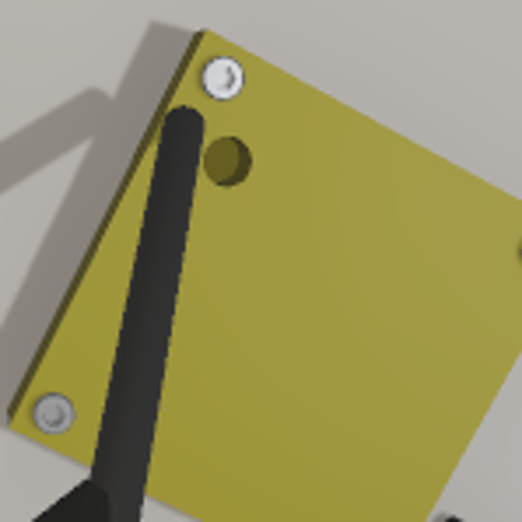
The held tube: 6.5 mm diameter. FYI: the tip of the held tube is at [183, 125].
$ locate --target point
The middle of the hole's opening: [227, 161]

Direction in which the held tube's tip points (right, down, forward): [0.10, -0.65, 0.75]
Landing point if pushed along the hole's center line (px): [177, 124]
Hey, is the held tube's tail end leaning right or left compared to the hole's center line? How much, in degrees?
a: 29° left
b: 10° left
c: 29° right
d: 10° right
b
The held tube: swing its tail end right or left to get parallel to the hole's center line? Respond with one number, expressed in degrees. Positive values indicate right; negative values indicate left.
10
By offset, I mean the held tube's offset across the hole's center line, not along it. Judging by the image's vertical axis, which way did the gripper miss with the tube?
Up
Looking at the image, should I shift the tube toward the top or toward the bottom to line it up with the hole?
Shift it toward the bottom of the image.
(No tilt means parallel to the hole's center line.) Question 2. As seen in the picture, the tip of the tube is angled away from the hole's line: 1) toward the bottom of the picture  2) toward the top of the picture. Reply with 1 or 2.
2
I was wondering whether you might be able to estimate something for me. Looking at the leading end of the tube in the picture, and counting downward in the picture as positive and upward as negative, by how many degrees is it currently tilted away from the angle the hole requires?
-26°
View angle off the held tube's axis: 27°
